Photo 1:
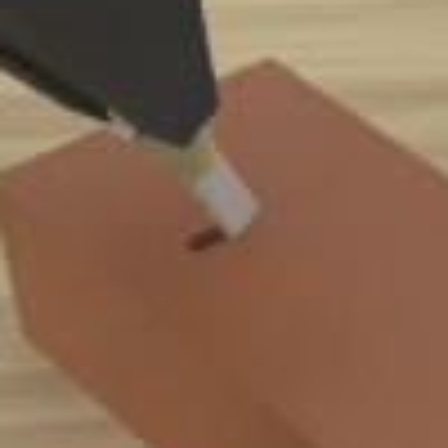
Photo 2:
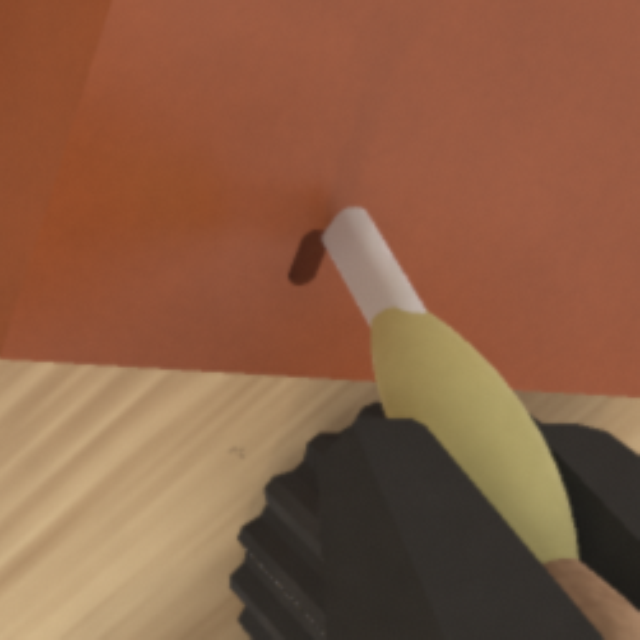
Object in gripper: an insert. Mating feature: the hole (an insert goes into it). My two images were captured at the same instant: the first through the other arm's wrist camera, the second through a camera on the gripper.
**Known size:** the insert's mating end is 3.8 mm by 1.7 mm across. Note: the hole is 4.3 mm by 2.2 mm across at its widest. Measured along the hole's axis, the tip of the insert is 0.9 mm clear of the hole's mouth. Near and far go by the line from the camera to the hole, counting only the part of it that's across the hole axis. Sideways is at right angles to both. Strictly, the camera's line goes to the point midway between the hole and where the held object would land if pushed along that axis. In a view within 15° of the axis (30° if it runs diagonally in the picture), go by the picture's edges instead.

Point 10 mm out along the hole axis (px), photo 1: [196, 136]
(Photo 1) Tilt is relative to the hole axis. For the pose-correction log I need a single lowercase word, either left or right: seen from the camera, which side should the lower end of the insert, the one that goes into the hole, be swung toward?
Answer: left
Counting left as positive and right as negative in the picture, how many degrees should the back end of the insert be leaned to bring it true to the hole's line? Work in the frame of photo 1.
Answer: -24°
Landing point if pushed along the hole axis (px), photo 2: [332, 218]
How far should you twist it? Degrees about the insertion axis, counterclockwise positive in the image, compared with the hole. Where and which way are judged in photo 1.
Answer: -10
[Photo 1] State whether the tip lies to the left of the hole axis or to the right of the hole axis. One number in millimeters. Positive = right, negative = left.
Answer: 3
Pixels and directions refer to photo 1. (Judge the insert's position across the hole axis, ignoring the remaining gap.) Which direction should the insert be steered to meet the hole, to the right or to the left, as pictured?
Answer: It should be steered to the left.
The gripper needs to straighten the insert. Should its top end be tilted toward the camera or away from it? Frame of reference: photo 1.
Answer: away
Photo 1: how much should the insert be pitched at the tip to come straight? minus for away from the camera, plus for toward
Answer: +9°
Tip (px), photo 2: [343, 224]
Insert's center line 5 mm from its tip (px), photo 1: [212, 181]
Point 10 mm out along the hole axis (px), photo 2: [435, 344]
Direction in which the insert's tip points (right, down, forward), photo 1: [0.35, 0.48, 0.80]
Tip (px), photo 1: [241, 219]
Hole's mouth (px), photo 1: [209, 238]
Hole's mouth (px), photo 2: [308, 257]
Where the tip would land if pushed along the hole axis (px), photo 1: [242, 228]
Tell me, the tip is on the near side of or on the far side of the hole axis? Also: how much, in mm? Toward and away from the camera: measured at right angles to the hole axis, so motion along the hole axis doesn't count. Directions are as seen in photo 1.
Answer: 1 mm to the far side
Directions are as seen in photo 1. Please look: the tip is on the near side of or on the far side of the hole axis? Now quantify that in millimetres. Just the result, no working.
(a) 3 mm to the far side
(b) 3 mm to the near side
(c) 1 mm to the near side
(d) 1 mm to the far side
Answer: d
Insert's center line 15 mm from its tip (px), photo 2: [469, 441]
